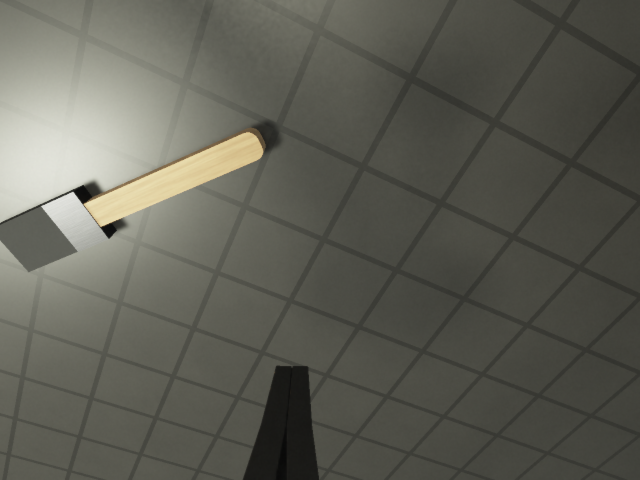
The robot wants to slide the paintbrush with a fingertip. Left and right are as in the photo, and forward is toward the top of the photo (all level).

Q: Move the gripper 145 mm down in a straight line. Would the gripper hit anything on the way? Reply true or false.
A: false
